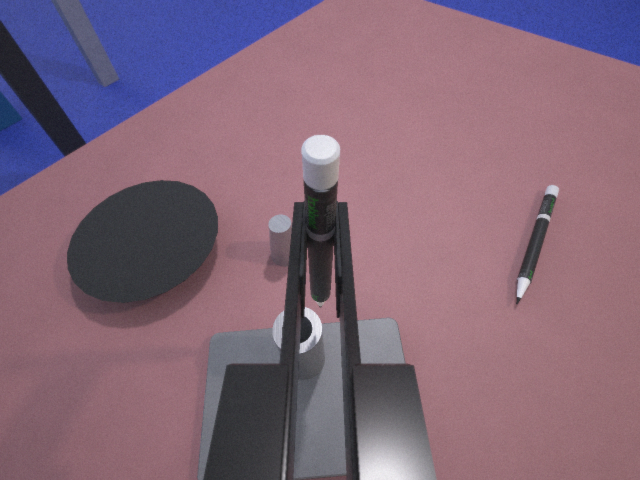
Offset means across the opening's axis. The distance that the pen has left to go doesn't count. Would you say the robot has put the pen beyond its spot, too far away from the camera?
Yes

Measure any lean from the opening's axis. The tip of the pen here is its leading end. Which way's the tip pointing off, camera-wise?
Away from the camera.

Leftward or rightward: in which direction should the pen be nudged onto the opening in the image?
Leftward
